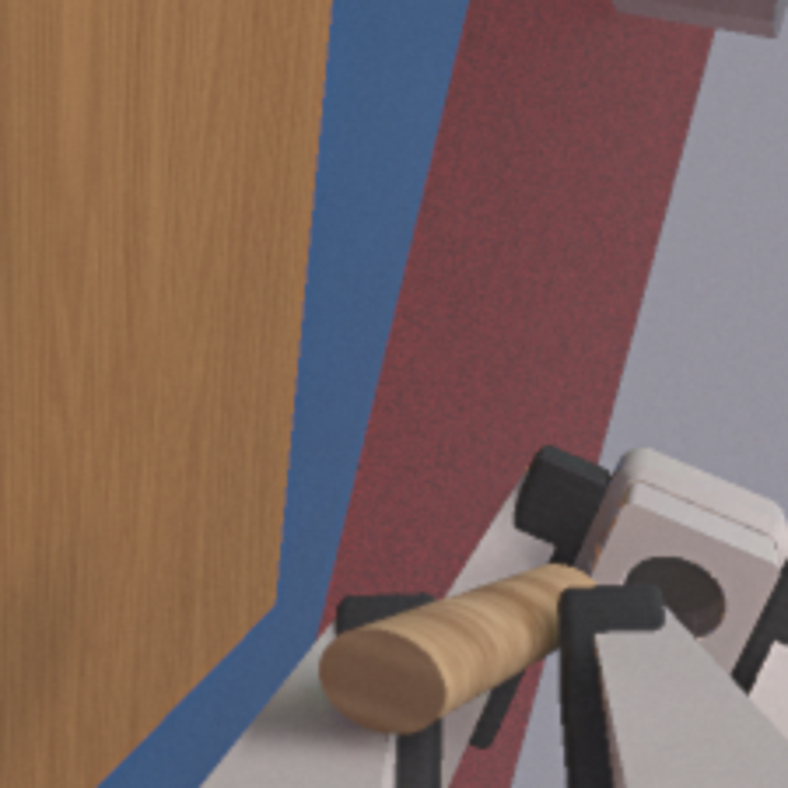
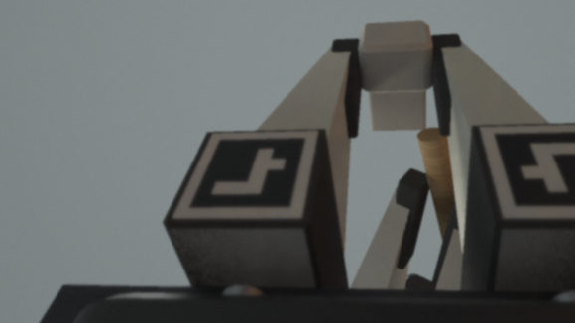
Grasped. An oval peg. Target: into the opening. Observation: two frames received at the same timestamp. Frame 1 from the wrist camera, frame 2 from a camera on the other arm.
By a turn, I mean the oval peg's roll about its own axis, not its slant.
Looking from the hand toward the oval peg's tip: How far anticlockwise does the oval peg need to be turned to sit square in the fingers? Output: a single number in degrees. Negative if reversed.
20
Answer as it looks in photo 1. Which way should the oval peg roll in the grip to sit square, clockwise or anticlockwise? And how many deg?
Anticlockwise, 20°
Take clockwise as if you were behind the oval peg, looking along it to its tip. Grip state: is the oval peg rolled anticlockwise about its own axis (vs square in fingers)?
No
